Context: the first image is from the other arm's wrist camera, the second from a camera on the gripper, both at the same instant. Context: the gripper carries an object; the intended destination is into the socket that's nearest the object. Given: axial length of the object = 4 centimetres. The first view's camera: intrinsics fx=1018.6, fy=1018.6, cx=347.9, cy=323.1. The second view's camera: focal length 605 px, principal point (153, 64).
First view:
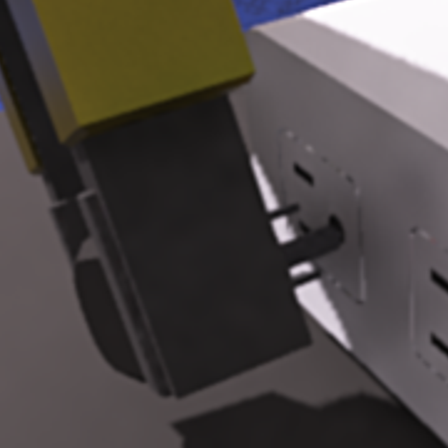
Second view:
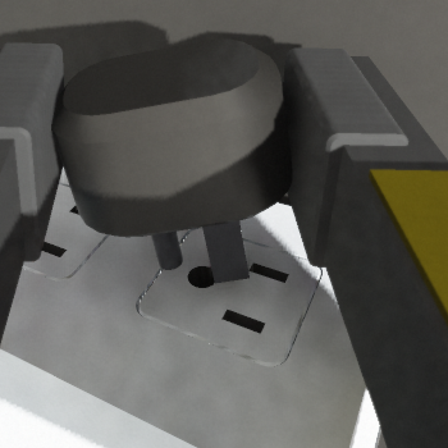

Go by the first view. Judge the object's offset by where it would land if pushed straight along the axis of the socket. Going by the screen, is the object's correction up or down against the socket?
The correction is up on the screen.

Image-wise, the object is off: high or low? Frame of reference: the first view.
Low

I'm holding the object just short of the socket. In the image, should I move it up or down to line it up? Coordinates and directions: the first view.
up

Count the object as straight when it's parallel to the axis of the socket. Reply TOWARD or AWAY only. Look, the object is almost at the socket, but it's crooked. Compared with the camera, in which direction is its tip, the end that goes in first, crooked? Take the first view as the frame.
AWAY

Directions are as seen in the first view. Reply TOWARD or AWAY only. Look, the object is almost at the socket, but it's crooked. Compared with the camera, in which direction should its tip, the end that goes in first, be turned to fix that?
TOWARD

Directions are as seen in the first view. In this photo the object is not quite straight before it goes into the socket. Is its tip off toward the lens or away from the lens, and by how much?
Away from the lens, 7°

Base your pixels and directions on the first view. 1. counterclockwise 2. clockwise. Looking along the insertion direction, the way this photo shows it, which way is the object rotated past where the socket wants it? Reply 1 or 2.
1

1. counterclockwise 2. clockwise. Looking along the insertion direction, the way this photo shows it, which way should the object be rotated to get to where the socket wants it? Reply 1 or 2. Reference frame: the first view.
2

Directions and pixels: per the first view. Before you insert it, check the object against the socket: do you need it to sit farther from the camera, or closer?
Farther
